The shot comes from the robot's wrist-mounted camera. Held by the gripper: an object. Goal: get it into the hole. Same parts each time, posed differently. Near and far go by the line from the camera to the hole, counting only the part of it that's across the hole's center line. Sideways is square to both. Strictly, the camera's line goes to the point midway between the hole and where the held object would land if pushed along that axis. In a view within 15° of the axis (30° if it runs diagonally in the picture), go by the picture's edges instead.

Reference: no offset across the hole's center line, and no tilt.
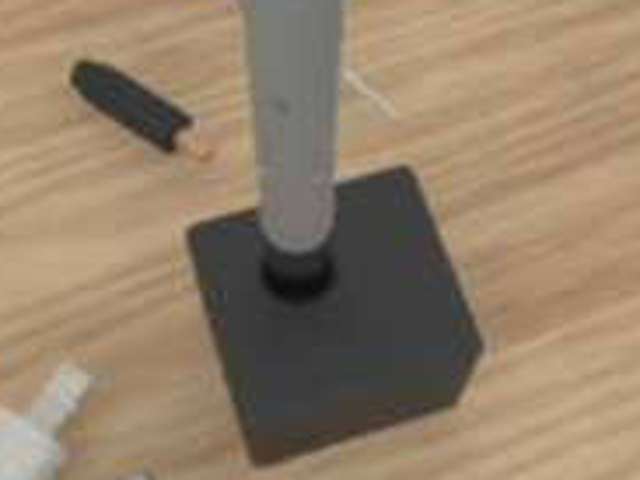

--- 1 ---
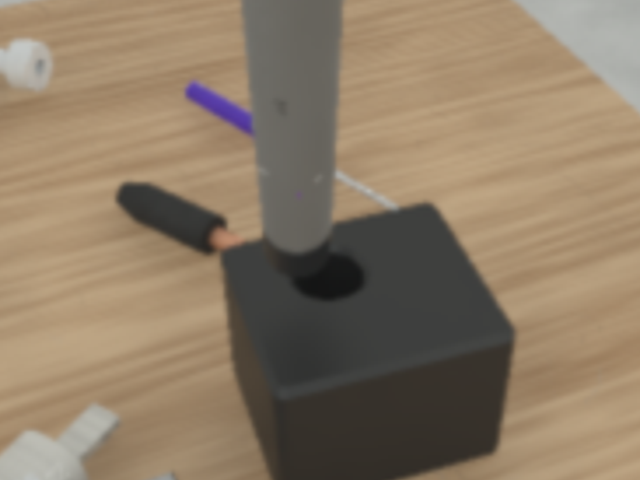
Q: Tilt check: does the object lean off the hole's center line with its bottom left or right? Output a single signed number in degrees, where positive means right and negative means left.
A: -1
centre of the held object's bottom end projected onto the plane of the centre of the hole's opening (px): (299, 295)

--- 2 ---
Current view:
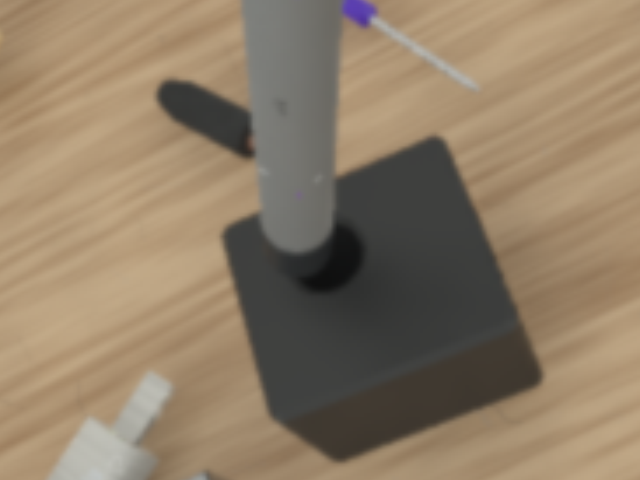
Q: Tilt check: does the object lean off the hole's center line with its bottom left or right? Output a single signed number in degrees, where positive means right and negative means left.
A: -15
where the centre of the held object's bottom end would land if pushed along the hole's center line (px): (305, 257)

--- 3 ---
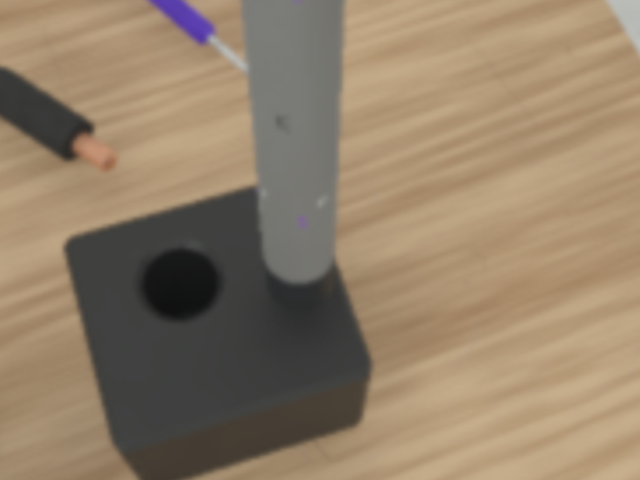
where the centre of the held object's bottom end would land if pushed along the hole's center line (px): (300, 283)

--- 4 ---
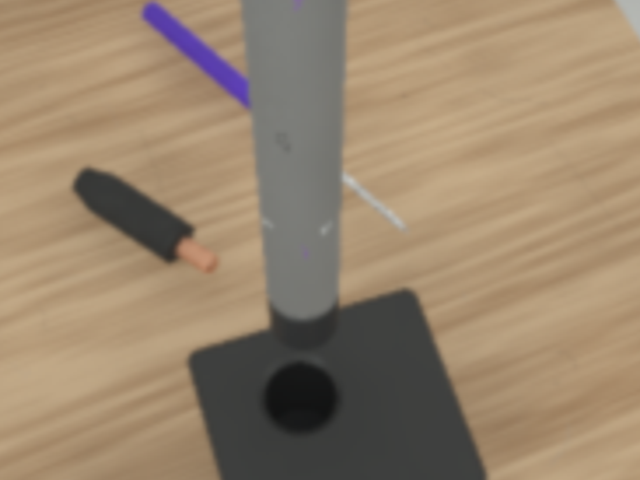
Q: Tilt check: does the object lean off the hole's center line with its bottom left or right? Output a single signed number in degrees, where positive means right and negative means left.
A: 0
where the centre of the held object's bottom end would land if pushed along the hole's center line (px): (304, 355)

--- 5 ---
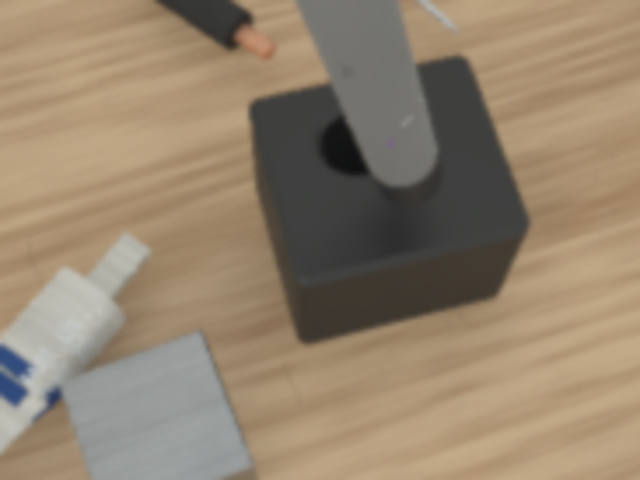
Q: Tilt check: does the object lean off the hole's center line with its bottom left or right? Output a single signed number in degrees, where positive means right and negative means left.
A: +11
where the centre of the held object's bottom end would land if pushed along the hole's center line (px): (405, 200)

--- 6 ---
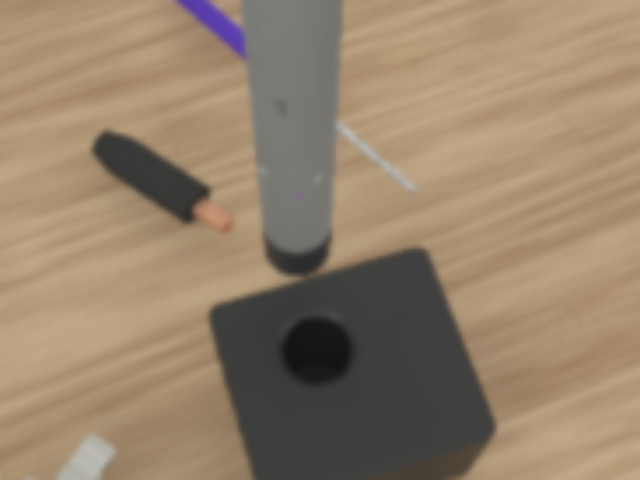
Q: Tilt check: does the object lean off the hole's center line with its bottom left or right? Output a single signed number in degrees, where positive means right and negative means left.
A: 0
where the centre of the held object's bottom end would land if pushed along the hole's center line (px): (298, 290)

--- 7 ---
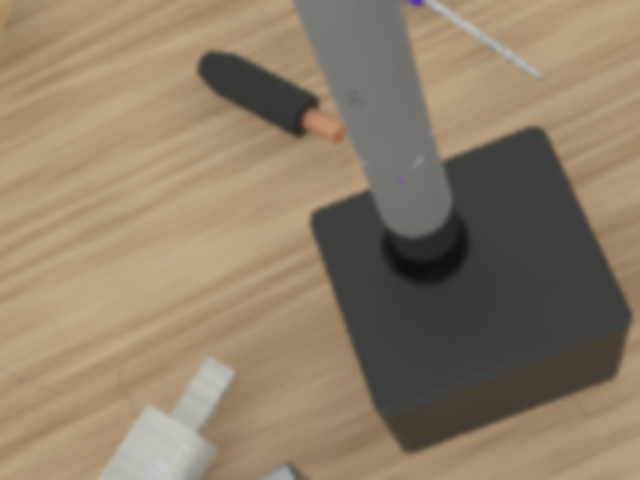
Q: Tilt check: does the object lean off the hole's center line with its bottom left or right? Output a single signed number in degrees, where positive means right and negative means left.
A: +1
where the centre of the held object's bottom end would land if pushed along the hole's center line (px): (424, 231)
